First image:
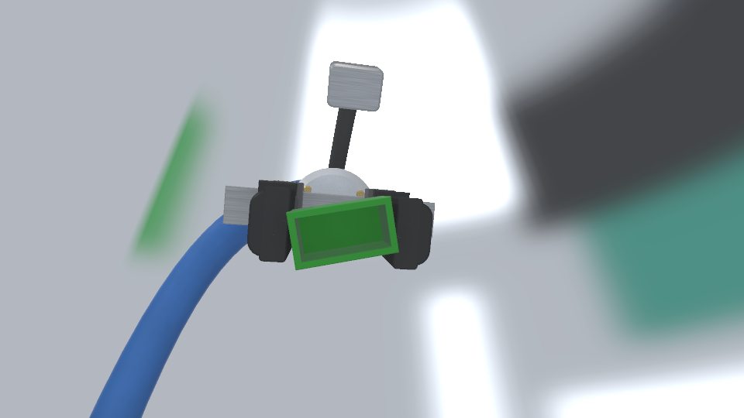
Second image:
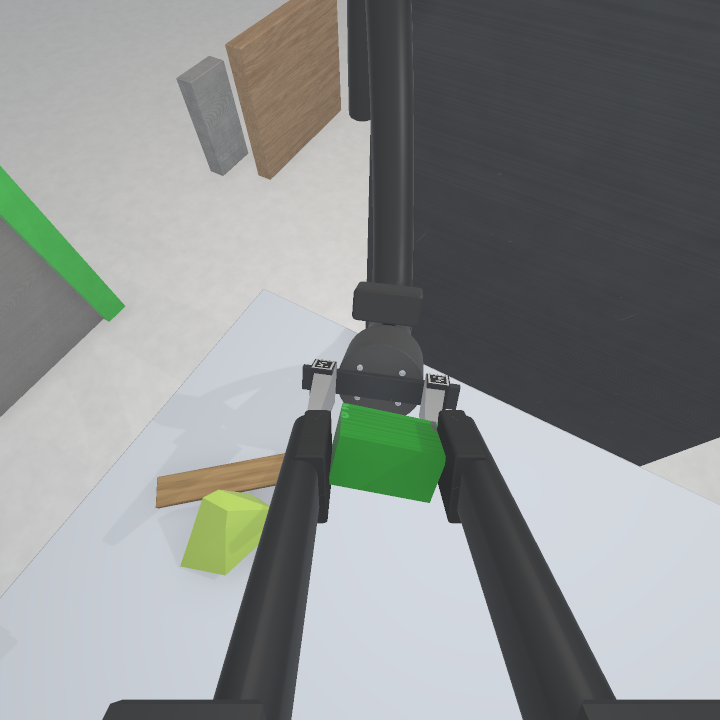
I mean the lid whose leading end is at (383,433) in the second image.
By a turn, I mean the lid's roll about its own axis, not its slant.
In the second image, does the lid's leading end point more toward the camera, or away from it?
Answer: Away
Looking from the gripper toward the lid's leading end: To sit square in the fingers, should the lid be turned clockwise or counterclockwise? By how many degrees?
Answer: 13° counterclockwise
